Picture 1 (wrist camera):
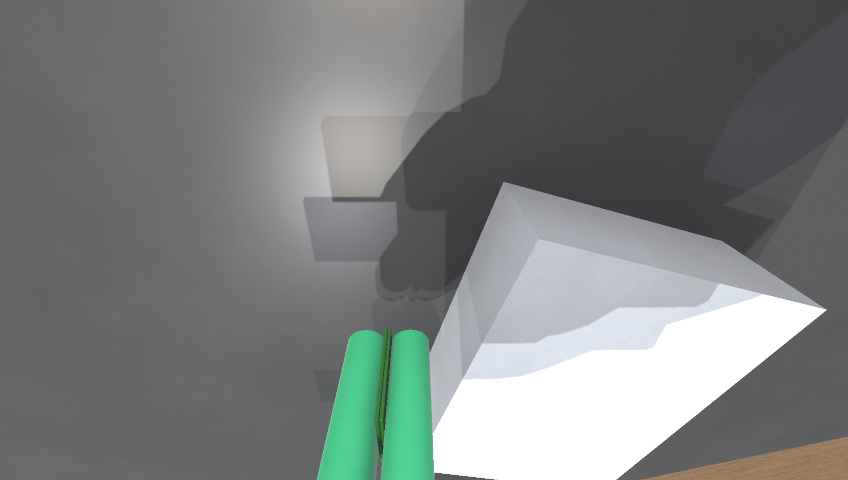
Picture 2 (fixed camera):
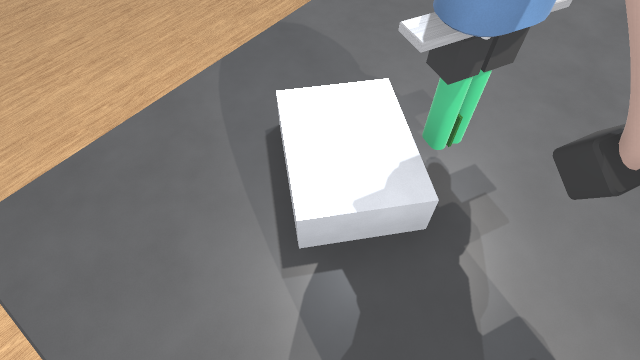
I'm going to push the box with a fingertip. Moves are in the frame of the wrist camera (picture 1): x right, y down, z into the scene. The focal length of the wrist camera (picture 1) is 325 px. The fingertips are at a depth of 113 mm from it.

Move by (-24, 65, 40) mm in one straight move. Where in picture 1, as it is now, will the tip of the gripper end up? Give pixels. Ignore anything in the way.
(346, 460)

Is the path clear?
Yes.
